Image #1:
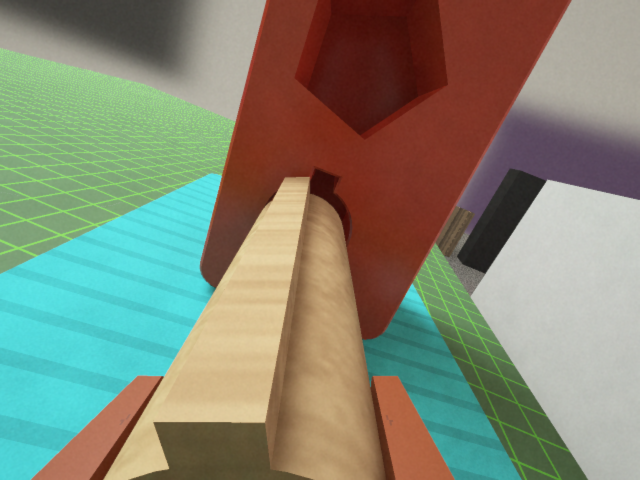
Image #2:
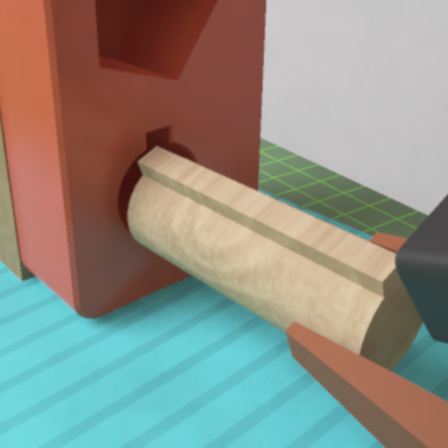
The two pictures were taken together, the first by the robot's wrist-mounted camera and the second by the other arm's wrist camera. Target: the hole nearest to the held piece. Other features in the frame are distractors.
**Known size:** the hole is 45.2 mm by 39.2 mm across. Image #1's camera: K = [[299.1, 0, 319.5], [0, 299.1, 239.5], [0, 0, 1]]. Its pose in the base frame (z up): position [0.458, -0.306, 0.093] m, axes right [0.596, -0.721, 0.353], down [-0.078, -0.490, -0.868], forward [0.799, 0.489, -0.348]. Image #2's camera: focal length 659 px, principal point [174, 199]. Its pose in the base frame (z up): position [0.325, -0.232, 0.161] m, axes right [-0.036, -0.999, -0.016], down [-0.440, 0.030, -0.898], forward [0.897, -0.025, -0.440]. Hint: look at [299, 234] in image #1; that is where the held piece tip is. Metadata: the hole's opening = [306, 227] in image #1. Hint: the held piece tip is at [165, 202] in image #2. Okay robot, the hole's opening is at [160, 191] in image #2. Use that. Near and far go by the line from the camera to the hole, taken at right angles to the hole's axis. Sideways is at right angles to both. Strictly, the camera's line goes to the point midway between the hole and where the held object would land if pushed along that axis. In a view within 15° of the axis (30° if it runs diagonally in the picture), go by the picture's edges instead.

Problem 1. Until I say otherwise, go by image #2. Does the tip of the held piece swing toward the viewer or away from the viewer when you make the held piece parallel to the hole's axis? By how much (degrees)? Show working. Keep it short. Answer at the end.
If it were straight, the held piece would be seen about 44° from end-on
It's seen about 48° from end-on
Its tail end leans 48 - 44 = 4° away from the viewer, so its tip points toward the viewer
Final answer: Away, 4°

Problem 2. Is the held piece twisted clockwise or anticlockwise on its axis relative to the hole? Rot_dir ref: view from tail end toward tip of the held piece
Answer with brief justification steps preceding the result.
Across its tip, its midline runs from [131, 232] to [198, 174]
Matched to the hole, that would run from [128, 217] to [200, 188]
So it's rolled about 21° anticlockwise
Final answer: Anticlockwise

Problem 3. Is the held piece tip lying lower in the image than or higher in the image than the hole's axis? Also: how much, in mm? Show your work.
Tip at [165, 202], hole at [160, 191]
Gap along the axis ≈ 5.4 mm
Pushed straight in, it lands at [157, 197]
Its miss has a component of 7.1 px toward the bottom of the picture
Scale that way ≈ 2.51 px/mm
Offset = 7.1 / 2.51 = 2.8 mm
Final answer: Lower, 2.8 mm
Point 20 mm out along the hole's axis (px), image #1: [300, 243]
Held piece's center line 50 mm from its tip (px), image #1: [287, 304]
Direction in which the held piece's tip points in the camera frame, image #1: [0.01, -0.40, 0.92]
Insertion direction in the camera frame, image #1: [0.06, -0.35, 0.93]
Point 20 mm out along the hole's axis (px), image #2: [192, 208]
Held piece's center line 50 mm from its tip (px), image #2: [262, 253]
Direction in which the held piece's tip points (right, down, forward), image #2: [-0.67, -0.35, 0.66]
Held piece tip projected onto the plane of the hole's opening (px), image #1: [301, 230]
